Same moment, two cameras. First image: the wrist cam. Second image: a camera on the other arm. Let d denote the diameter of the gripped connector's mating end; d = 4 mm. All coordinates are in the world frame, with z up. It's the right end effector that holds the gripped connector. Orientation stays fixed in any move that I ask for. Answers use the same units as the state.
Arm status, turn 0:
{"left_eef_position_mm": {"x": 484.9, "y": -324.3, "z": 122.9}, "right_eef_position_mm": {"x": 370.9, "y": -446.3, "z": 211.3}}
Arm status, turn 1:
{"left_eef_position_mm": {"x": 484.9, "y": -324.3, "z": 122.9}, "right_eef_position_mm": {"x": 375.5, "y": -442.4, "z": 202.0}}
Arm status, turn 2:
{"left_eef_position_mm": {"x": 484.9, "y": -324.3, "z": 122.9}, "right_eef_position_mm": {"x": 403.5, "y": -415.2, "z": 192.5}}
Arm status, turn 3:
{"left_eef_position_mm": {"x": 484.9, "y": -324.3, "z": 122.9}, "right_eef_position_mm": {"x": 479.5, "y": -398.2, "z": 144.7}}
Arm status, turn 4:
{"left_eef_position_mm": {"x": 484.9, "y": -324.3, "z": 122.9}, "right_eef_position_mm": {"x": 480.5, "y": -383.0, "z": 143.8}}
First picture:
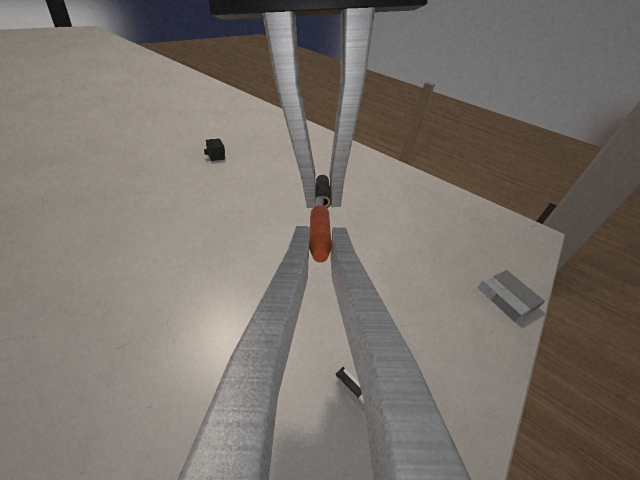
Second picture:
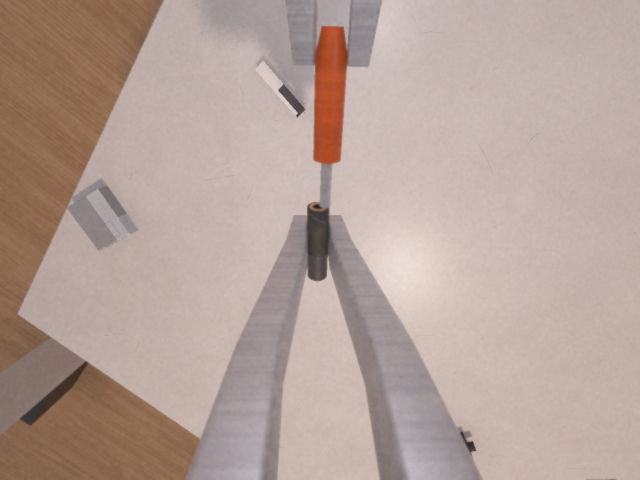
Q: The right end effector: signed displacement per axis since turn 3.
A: {"x": 1.0, "y": 15.2, "z": -0.9}

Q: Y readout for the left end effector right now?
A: -324.3
